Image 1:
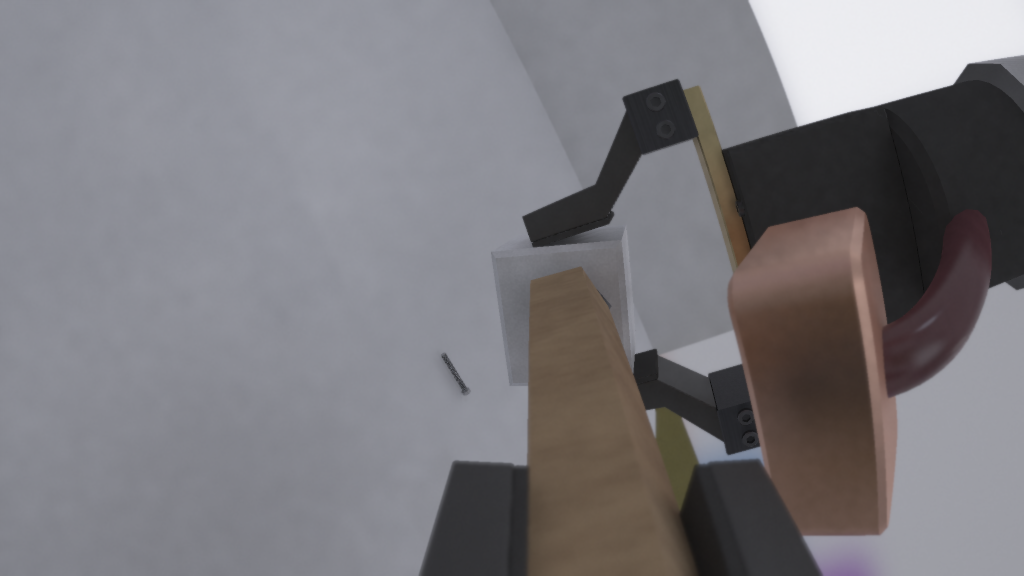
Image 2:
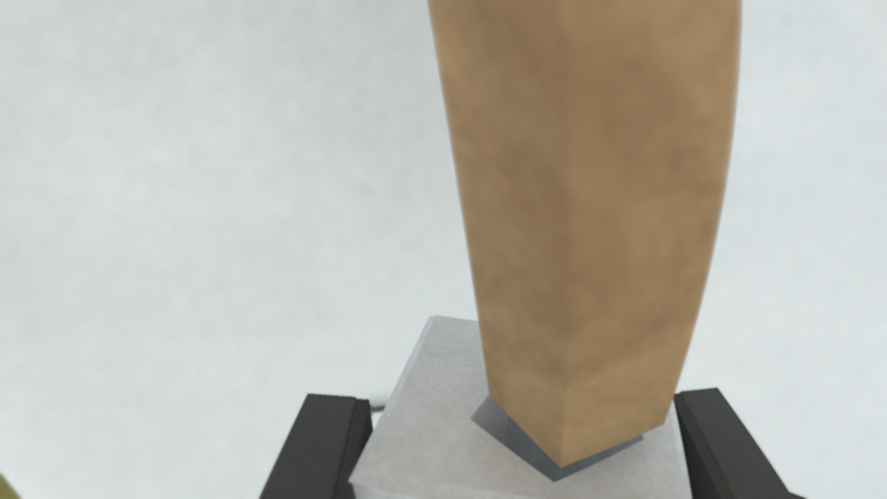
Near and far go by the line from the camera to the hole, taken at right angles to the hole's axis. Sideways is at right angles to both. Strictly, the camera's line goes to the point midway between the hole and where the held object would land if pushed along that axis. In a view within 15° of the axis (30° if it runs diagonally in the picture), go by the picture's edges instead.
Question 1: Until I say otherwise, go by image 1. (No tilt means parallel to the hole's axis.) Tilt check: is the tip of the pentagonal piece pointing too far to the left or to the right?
left
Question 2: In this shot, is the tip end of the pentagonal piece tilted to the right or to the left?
It's tilted to the left.
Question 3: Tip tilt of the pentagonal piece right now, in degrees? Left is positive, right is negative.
+13°
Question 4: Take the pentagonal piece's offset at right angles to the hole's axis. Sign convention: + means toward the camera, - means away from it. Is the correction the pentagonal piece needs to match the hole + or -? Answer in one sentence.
The correction is -.
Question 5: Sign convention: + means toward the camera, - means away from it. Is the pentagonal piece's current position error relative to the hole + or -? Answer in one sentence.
The error is +.
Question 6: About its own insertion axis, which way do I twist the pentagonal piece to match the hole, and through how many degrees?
Counterclockwise, through 9 degrees.
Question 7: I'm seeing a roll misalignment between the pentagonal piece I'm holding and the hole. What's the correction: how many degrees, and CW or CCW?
9° CCW
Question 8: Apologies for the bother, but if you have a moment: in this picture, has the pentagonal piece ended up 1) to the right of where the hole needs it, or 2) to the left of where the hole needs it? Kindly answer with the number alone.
2
